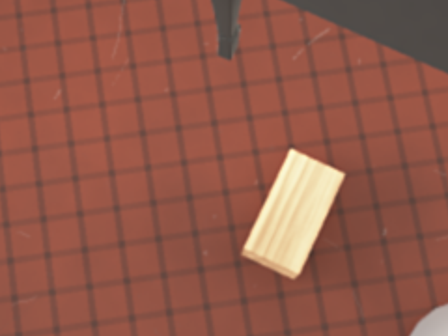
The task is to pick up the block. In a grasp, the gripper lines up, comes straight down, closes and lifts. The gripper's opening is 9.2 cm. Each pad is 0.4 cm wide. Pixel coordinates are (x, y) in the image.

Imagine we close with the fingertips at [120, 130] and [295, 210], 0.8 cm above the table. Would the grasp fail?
Yes.
